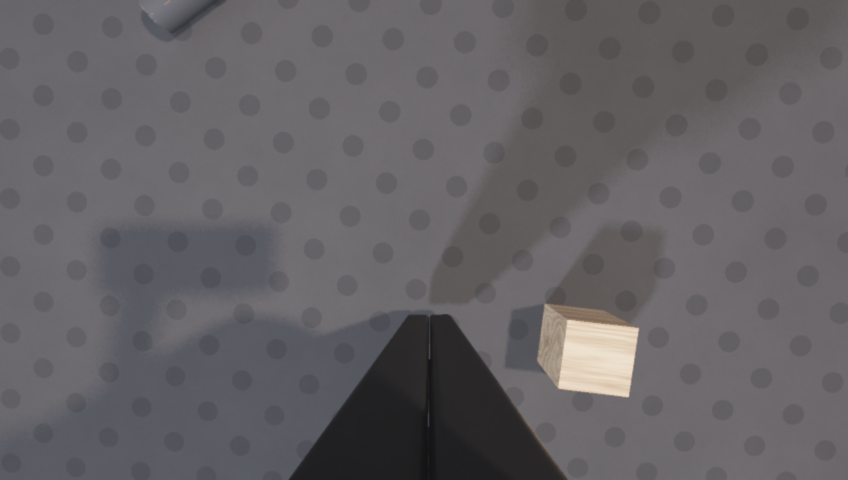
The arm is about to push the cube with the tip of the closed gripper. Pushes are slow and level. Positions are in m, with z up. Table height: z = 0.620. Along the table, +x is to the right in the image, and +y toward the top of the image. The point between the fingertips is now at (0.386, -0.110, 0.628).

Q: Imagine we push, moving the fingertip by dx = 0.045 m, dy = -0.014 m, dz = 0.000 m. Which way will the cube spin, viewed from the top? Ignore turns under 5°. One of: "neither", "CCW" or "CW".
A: CCW
